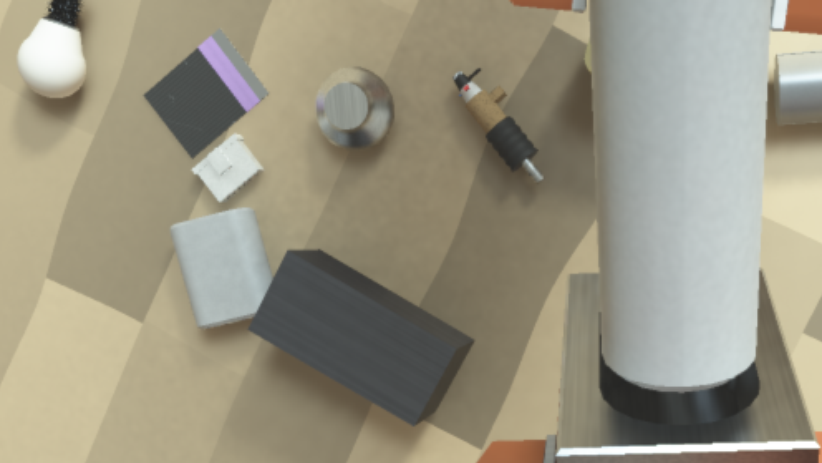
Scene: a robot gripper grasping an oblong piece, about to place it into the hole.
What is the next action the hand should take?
It's lined up and straight, so slide it straight in.
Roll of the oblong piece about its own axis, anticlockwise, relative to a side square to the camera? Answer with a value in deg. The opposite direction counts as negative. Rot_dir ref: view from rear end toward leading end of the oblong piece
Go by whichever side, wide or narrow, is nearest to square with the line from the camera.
3
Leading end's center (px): (673, 323)
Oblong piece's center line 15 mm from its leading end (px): (673, 172)
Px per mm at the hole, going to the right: 10.2
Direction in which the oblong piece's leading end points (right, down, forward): [0.04, 0.85, 0.53]
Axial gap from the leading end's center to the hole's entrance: 2 mm
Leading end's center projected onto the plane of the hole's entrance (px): (673, 345)
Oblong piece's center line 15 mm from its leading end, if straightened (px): (673, 172)
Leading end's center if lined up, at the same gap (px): (674, 323)
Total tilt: 0 degrees
